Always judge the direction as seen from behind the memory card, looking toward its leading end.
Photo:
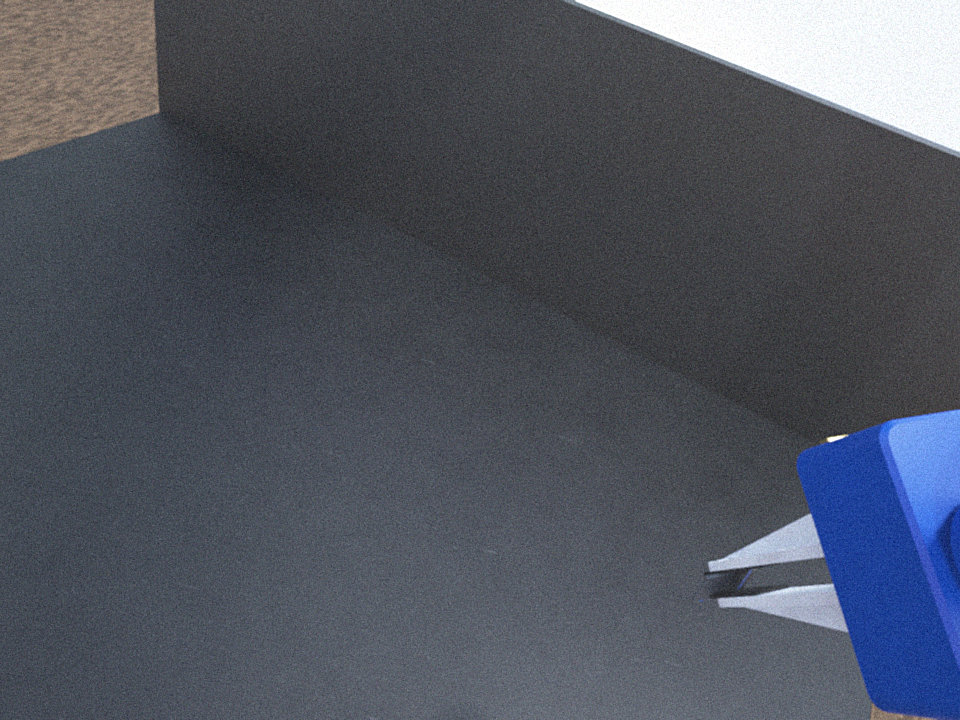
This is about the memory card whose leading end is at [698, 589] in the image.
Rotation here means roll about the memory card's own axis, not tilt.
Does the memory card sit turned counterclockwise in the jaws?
no
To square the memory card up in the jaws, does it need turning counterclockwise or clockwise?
counterclockwise
